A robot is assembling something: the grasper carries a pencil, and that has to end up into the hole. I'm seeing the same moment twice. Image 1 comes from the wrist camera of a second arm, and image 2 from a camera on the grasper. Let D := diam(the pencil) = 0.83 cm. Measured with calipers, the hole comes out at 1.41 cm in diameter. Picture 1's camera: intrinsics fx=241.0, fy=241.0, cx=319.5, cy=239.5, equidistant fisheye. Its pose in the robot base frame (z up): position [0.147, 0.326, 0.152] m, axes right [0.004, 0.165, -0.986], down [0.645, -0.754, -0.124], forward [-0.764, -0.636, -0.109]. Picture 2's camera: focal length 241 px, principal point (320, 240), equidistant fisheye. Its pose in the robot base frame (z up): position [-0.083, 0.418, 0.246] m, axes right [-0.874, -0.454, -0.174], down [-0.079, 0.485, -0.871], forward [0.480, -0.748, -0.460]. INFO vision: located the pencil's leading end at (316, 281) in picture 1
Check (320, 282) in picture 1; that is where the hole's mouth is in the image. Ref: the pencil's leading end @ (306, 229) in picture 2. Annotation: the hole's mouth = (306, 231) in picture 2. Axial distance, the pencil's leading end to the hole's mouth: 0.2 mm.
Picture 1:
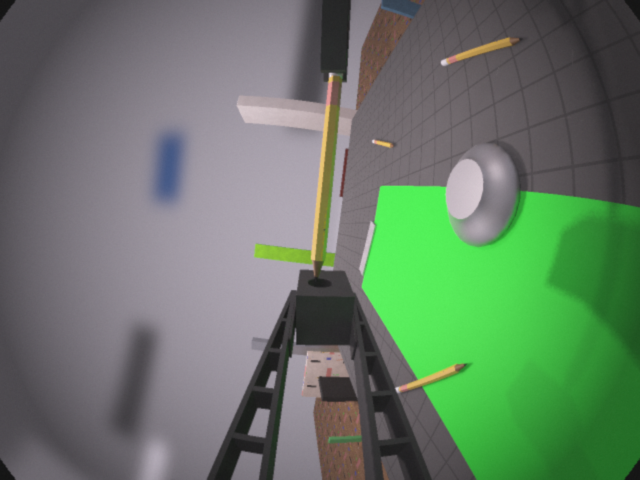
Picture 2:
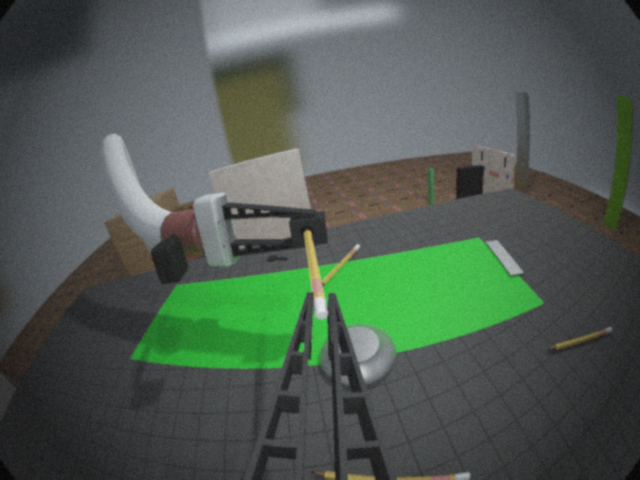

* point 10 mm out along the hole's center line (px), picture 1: (321, 266)
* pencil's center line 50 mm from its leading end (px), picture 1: (324, 194)
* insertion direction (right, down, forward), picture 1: [-0.04, 0.98, 0.21]
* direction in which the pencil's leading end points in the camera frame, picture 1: [-0.10, 0.99, 0.10]
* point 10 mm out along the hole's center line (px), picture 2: (306, 234)
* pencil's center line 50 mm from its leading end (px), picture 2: (310, 249)
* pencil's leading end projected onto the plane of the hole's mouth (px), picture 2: (306, 229)
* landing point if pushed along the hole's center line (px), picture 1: (316, 282)

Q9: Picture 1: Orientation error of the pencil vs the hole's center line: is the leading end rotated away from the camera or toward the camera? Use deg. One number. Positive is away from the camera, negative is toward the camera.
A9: -6

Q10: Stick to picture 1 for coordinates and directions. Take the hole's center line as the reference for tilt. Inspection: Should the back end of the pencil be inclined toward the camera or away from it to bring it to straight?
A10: The back end should be inclined 6° toward the camera.

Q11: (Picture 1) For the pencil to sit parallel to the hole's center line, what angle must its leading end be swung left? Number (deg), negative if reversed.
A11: -3

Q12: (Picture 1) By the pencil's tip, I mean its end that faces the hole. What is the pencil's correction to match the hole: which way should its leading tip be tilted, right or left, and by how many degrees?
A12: Right, 3 degrees
